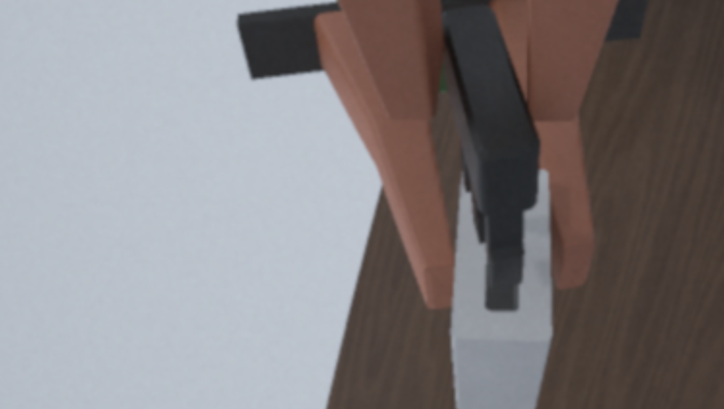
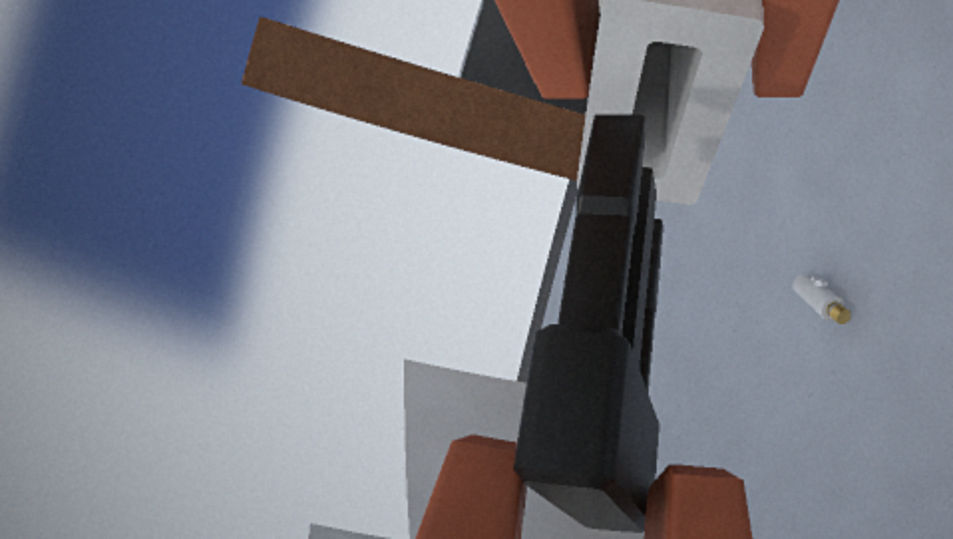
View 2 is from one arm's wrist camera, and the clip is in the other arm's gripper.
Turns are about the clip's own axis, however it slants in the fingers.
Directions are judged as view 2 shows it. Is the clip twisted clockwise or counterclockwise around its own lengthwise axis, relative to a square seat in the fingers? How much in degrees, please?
15° counterclockwise
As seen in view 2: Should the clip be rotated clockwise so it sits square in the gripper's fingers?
yes
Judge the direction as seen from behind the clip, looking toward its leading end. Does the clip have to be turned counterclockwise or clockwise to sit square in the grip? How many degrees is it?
15° clockwise
